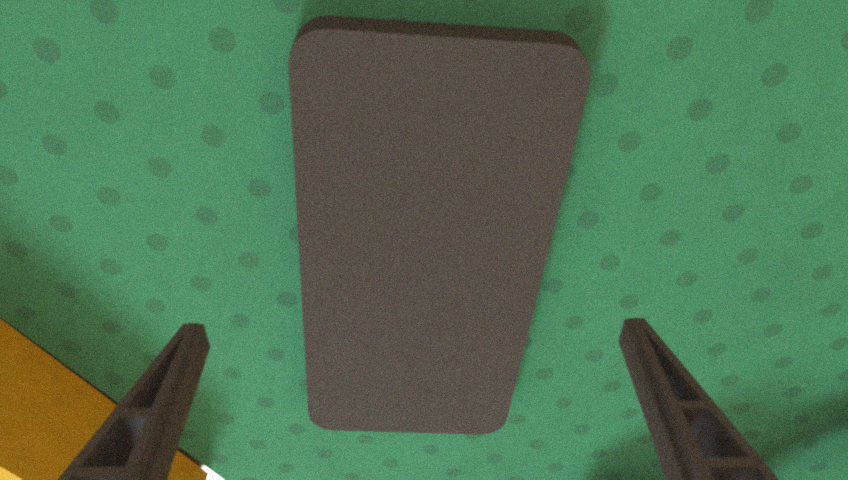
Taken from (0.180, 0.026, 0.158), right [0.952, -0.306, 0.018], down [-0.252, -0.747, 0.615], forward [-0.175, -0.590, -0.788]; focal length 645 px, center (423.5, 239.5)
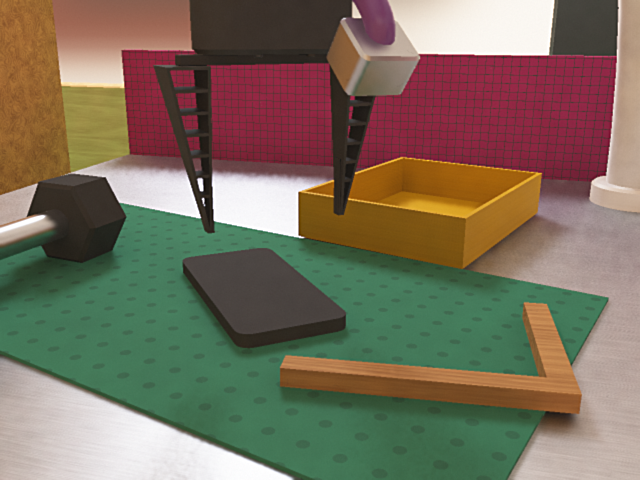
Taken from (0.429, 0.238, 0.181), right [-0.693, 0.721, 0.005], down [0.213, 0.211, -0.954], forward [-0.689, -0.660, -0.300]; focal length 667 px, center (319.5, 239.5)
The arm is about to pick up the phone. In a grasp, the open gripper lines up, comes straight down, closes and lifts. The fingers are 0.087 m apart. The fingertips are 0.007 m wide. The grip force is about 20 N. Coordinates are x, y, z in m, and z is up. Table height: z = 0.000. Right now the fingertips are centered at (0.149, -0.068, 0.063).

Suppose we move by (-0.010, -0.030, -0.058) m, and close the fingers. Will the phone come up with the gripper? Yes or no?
Yes

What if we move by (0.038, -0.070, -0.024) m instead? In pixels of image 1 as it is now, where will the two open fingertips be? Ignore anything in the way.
(464, 403) and (760, 399)

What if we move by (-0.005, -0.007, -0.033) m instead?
(234, 261) and (571, 258)

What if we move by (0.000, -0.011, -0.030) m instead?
(257, 276) and (596, 273)

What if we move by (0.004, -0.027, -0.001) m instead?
(281, 404) and (652, 399)

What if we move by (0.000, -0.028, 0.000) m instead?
(267, 412) and (635, 407)

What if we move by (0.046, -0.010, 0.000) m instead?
(429, 315) and (847, 310)
